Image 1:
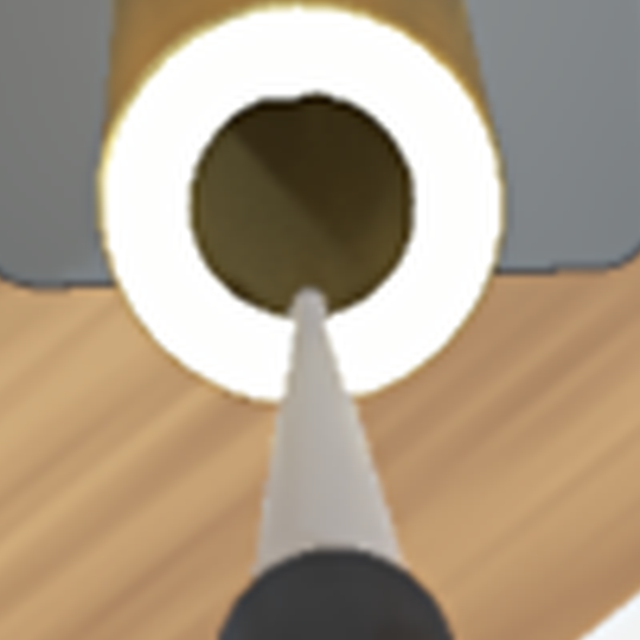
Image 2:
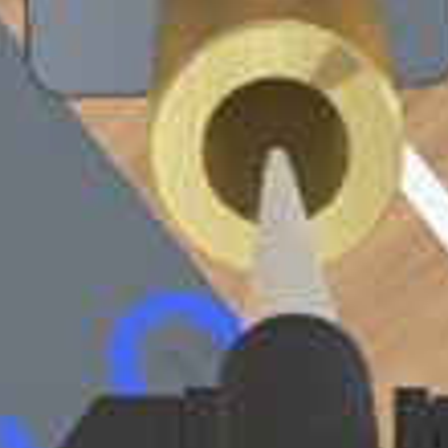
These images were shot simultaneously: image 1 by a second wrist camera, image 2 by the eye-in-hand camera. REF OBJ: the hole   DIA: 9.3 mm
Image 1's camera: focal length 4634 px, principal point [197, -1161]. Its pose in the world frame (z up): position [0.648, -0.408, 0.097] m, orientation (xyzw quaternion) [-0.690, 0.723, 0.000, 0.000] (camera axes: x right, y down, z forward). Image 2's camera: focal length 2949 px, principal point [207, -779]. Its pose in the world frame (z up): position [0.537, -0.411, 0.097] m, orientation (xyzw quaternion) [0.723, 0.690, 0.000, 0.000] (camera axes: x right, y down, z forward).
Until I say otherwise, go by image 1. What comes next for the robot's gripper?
Move the grasped pipette 1.8 mm nearer to the camera. Then push it straight in.
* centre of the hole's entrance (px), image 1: [302, 205]
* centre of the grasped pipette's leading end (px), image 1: [308, 306]
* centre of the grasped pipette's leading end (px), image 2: [277, 158]
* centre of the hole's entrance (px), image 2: [275, 151]
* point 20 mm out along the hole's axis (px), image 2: [284, 266]
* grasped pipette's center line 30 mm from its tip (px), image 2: [292, 352]
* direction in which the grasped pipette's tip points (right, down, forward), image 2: [0.00, 0.00, 1.00]
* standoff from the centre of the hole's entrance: 6.9 mm
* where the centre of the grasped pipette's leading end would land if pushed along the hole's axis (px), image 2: [274, 122]
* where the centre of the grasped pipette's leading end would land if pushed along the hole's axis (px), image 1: [304, 250]
